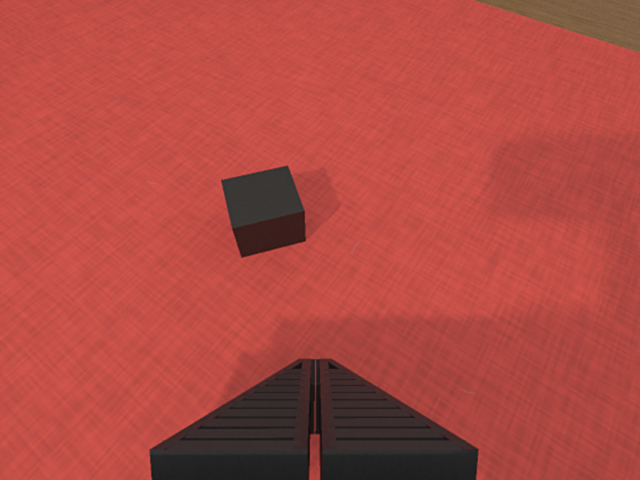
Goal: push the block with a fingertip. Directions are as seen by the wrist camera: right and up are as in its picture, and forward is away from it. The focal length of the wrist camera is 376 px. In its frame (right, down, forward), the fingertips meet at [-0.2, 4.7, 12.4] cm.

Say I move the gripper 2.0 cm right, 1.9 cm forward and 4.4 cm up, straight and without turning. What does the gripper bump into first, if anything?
Nothing

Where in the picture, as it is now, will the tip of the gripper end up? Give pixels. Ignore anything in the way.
[367, 246]

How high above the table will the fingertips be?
1.5 cm
